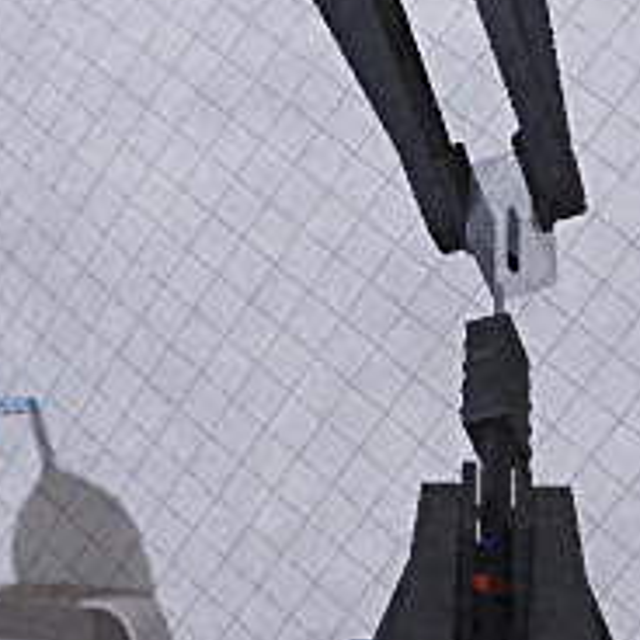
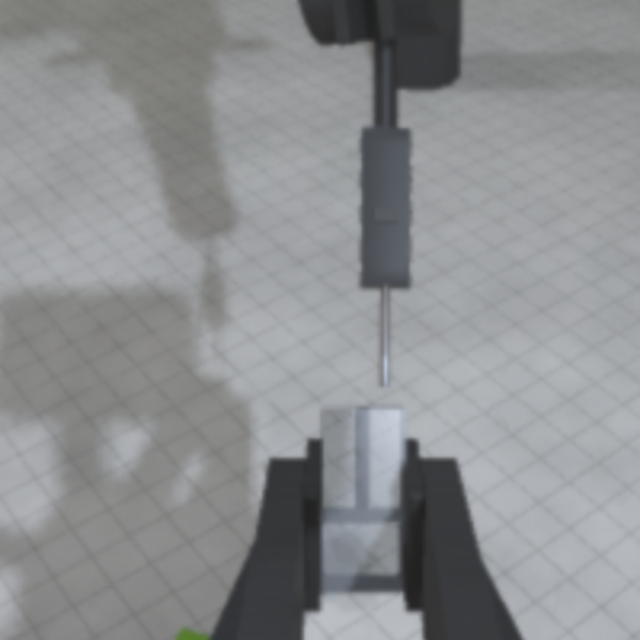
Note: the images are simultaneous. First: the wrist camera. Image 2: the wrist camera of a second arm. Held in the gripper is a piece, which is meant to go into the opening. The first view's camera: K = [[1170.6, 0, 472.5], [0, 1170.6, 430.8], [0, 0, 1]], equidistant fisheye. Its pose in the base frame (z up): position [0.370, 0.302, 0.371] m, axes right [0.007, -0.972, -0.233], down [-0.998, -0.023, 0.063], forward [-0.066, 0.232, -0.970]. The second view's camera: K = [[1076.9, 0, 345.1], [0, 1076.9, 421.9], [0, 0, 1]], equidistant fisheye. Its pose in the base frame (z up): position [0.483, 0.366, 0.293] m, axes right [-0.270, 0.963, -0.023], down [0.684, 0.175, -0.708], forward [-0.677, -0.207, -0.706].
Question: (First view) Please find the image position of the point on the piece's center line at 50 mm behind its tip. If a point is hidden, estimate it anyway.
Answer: (494, 532)
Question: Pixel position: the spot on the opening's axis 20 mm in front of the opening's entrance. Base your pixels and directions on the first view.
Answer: (513, 344)
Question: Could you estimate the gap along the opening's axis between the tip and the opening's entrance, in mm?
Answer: 3 mm
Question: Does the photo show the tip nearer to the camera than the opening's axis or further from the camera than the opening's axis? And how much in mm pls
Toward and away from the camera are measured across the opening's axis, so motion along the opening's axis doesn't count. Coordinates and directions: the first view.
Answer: Further, 3 mm
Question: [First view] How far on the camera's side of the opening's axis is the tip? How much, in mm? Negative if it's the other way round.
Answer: -3
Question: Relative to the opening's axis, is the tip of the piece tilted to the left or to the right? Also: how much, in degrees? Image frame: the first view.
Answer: 0°
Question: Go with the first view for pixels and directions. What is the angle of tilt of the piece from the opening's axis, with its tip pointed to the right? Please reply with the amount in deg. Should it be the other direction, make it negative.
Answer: 0
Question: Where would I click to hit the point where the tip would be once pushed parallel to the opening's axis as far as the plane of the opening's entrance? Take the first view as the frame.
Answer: (499, 279)
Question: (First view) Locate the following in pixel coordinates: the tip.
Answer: (499, 289)
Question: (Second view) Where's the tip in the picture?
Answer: (384, 387)
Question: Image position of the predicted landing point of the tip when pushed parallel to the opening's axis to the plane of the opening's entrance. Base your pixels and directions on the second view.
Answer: (384, 405)
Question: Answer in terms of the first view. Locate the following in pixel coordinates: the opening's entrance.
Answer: (512, 263)
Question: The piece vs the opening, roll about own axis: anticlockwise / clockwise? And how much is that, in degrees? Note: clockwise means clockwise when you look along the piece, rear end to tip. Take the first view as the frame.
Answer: Unclear from this view: probably between 8° clockwise and 35° anticlockwise. A closer look or another angle would help.
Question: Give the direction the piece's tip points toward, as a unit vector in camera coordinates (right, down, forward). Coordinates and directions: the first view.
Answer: [0.03, -0.69, 0.72]
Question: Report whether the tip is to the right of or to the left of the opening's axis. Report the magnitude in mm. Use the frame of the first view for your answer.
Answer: Left, 2 mm
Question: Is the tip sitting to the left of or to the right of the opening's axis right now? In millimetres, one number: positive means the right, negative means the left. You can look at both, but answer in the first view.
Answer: -2
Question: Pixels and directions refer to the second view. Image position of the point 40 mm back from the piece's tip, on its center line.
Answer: (385, 96)
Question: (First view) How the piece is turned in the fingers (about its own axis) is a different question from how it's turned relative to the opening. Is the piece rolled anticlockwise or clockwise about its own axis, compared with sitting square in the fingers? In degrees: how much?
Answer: Can't tell exactly from this view: probably between 10° anticlockwise and 53° anticlockwise. A closer look or another angle would help.
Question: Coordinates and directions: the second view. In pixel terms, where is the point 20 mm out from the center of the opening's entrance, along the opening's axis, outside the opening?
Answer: (362, 256)
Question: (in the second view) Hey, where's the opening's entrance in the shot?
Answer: (362, 406)
